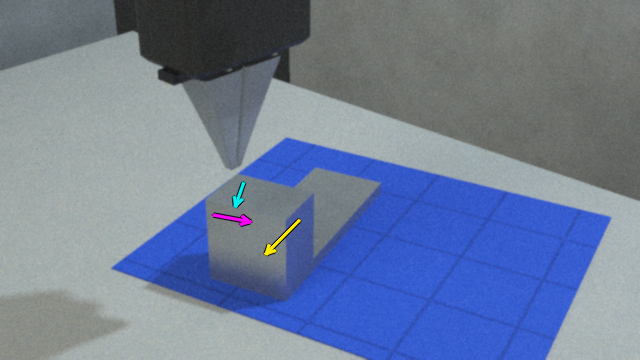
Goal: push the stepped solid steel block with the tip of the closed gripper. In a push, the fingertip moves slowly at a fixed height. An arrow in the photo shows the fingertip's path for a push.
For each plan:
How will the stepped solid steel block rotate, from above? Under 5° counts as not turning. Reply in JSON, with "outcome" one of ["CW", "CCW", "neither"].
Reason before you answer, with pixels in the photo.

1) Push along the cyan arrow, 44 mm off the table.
Center of mass: [280, 228]
Path: [243, 183] to [235, 206]
Looking along the push, its line passes 29 mm right of the center of mass.
Pushing on the right turns it counterclockwise.
Answer: {"outcome": "CCW"}
